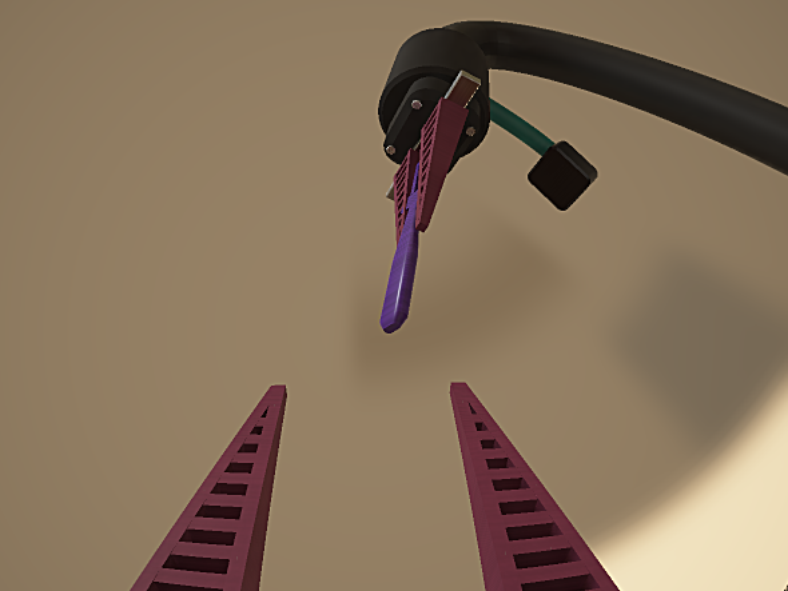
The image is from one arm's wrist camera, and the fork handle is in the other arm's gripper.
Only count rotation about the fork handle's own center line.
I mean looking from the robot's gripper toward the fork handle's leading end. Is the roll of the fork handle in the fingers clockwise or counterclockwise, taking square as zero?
counterclockwise

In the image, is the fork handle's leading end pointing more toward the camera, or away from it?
toward
